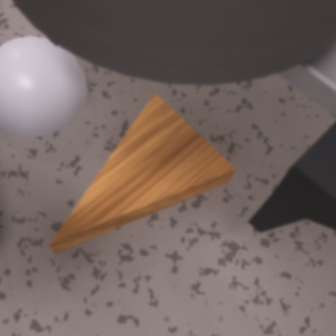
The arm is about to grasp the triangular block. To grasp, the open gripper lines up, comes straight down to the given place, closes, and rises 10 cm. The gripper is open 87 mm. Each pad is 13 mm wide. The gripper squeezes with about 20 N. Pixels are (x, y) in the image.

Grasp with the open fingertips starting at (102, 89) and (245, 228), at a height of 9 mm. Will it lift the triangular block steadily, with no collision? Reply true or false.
true
